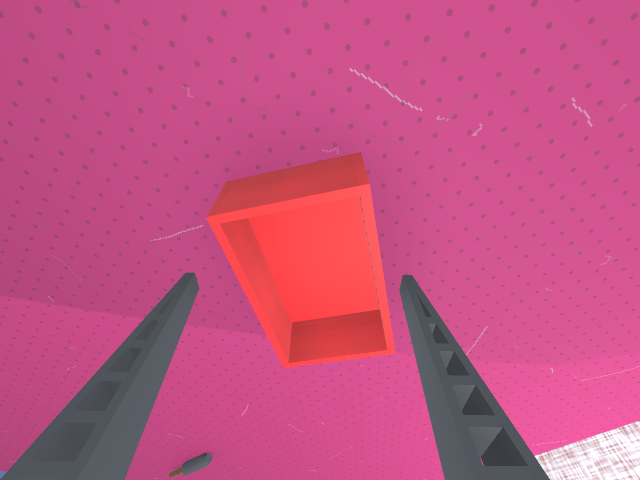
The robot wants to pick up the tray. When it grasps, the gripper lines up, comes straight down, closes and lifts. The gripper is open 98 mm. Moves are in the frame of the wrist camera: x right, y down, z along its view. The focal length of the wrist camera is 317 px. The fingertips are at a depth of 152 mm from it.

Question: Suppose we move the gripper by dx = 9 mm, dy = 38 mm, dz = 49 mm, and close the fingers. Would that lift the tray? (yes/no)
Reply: no
